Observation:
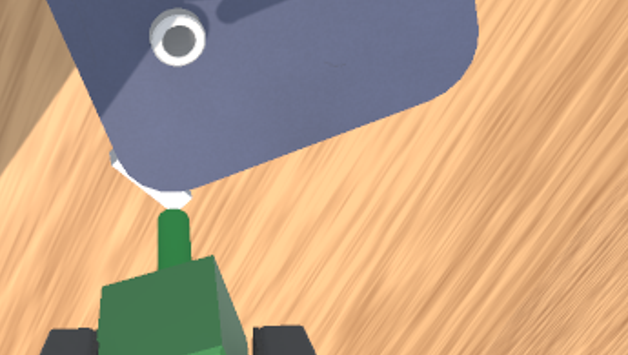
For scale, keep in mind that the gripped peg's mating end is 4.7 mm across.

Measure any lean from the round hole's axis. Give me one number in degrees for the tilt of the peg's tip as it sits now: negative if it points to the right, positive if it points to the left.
-7°
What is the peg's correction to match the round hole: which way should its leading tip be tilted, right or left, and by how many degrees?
Left, 7 degrees
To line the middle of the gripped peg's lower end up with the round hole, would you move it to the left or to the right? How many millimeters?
right, 9.8 mm
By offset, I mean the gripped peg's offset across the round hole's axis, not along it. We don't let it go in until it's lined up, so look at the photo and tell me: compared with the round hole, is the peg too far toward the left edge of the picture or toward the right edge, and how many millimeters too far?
Toward the left edge, 9.8 mm
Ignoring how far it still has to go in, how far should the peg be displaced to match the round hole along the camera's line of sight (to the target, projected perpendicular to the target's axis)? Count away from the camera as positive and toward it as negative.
-9.5 mm
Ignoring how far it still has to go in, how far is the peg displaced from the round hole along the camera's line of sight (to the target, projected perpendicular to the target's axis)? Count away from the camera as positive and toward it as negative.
+9.5 mm
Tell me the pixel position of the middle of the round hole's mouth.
[179, 41]
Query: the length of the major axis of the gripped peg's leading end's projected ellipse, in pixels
25 px
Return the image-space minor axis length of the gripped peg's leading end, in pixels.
20 px
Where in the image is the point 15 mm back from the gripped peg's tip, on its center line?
[175, 286]
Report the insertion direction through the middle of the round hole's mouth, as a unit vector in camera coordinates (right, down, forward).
[-0.17, -0.50, 0.85]
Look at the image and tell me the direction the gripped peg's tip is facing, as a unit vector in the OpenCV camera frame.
[-0.04, -0.51, 0.86]
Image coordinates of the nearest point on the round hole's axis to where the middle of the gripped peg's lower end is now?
[221, 144]
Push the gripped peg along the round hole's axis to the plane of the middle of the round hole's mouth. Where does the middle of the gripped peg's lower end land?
[142, 103]
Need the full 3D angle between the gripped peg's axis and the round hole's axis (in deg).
8 deg
